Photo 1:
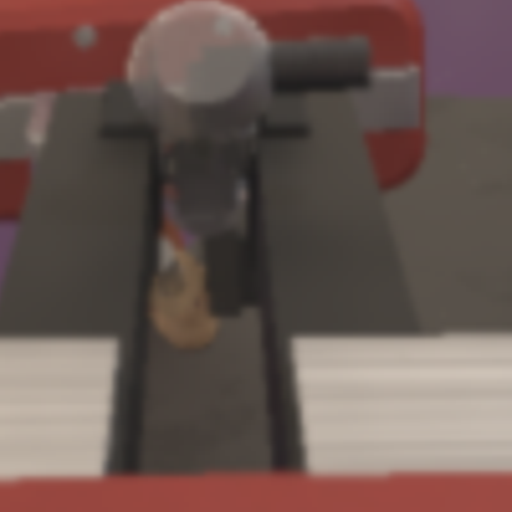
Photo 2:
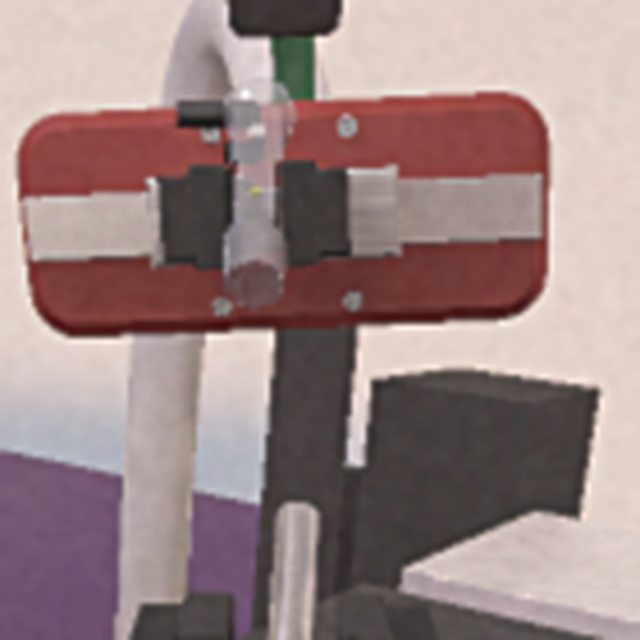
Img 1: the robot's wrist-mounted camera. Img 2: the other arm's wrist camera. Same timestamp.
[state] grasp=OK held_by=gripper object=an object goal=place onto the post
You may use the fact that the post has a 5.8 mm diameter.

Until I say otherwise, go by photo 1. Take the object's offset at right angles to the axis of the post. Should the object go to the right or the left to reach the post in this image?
The left
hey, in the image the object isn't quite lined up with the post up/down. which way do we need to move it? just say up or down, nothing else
up
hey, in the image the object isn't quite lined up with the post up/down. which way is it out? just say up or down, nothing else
down
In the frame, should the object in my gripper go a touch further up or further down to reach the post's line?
up
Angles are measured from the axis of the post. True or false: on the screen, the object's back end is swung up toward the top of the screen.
True
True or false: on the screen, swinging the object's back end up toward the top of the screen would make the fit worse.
True
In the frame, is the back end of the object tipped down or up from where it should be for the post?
up
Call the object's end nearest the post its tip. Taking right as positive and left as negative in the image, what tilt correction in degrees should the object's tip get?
2°
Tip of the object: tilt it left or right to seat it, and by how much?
Right by 2°
